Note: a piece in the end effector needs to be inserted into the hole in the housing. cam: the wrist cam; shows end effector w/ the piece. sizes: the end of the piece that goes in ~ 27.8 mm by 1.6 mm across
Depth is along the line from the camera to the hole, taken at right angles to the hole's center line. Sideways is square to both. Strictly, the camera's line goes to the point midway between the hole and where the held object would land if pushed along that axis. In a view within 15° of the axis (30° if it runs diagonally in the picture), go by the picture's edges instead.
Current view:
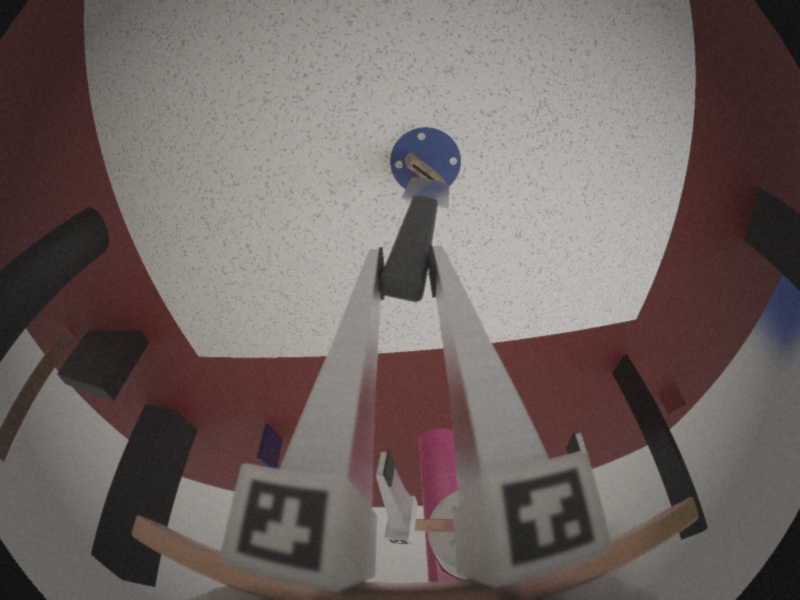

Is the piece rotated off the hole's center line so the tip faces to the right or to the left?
right
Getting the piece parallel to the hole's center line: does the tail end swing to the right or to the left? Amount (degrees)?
right, 10°
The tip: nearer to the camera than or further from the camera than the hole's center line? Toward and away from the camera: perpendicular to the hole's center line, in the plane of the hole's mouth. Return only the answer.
further
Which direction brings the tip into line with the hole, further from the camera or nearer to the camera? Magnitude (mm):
nearer, 2 mm
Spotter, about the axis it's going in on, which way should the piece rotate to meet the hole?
Clockwise
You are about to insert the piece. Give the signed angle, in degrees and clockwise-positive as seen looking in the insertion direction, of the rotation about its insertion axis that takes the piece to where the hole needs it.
+29°
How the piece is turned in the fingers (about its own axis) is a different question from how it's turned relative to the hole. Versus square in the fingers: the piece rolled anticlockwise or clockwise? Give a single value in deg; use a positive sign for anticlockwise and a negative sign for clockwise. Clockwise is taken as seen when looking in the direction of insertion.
-11
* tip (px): [431, 179]
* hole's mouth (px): [427, 176]
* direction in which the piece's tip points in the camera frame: [0.19, -0.59, 0.79]
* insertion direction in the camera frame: [-0.01, -0.59, 0.81]
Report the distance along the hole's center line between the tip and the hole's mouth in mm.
Can't tell exactly at this size: roughly 0 to 10 mm. A closer look would settle it.
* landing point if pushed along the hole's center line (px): [429, 177]
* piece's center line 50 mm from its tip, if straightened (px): [442, 201]
